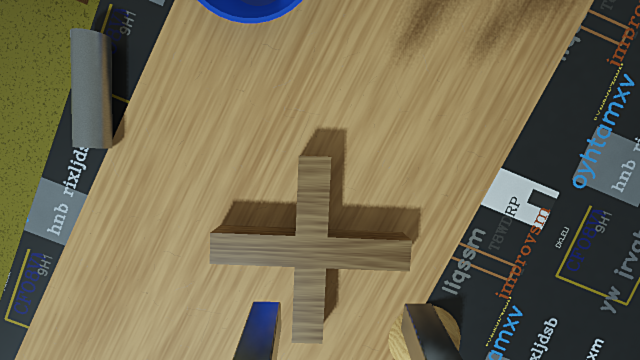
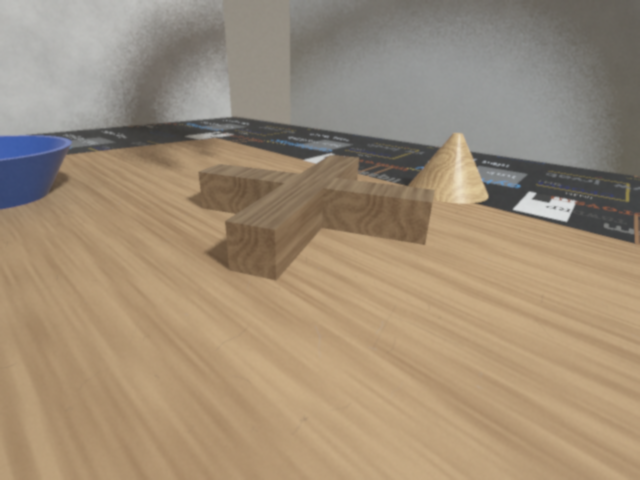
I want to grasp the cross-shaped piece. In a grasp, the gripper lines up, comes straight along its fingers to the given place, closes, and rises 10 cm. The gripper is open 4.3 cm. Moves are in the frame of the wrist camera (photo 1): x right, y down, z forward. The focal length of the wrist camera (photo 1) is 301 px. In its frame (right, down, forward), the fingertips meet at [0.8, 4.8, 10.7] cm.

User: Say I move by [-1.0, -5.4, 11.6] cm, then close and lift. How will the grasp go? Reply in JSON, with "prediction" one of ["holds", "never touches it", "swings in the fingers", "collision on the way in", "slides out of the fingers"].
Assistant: {"prediction": "never touches it"}
